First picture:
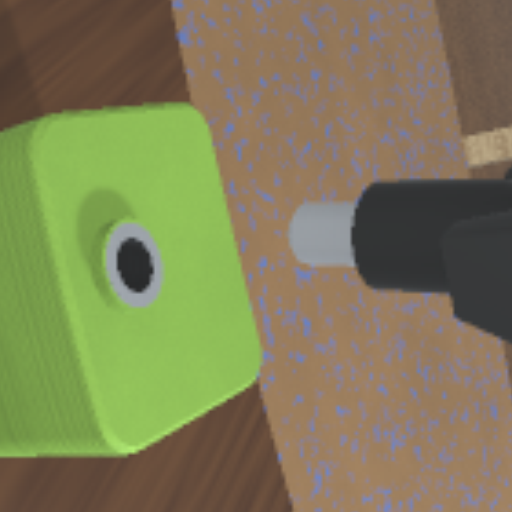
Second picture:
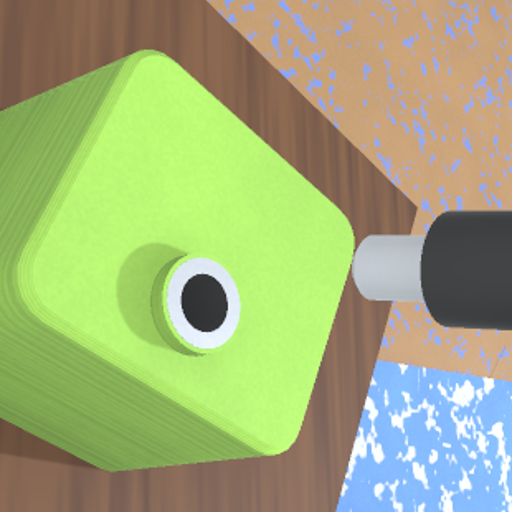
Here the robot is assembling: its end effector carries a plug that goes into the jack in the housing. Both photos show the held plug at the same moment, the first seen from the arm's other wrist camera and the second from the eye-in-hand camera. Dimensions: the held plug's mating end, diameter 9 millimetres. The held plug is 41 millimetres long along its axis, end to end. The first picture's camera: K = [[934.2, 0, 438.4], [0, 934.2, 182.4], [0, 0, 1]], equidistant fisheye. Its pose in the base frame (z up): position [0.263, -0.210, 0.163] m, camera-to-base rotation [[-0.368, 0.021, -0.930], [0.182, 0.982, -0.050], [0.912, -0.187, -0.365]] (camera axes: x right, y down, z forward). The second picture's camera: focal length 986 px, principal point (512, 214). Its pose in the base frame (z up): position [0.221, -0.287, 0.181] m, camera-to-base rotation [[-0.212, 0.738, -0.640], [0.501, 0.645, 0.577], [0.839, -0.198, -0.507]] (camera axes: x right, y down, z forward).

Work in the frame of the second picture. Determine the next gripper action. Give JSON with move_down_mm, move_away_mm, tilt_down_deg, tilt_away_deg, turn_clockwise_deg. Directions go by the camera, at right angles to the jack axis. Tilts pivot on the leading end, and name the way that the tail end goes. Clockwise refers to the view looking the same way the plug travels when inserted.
{"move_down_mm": 0.0, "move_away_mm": 0.1, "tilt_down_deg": -11, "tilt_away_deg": -3, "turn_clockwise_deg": 0}
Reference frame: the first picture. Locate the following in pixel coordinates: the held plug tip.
(300, 233)
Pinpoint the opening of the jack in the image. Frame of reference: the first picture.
(135, 265)
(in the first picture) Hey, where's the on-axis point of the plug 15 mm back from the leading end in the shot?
(387, 235)
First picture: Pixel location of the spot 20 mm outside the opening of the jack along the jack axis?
(230, 247)
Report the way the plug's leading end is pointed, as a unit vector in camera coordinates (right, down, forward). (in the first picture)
[-0.89, 0.01, 0.46]
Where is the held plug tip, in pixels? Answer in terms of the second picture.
(365, 267)
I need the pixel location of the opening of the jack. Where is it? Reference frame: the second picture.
(204, 302)
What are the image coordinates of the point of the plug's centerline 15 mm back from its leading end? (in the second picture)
(458, 269)
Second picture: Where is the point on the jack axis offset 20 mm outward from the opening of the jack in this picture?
(297, 282)
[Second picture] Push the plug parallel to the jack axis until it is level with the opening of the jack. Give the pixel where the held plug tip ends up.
(204, 303)
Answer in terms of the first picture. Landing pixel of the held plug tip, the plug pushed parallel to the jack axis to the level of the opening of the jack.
(134, 265)
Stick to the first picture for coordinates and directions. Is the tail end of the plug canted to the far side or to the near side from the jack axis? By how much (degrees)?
near side, 6°
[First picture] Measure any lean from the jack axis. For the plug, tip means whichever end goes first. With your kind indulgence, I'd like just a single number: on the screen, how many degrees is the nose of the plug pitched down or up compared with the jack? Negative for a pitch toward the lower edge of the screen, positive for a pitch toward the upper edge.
+10°
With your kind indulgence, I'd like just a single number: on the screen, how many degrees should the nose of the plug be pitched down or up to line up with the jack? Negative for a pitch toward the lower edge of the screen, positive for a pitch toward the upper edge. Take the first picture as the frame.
-10°
